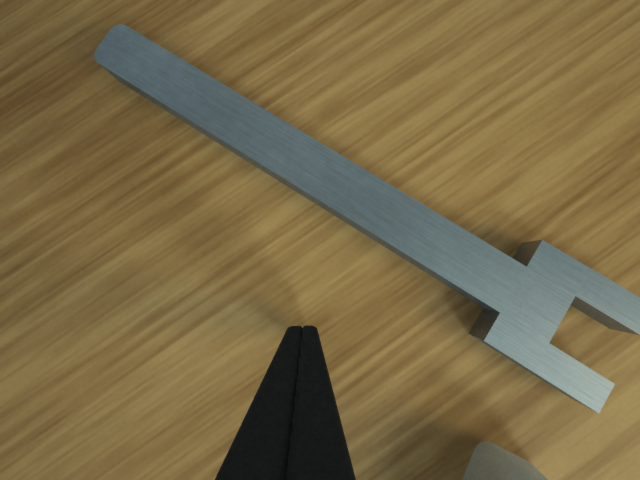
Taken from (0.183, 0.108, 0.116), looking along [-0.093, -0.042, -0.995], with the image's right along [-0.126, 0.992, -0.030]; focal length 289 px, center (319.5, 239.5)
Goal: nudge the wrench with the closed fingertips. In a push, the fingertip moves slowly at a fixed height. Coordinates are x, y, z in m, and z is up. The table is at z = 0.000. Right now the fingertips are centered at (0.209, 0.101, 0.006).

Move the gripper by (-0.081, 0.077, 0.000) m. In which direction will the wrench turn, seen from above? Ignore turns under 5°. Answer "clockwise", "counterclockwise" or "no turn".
counterclockwise
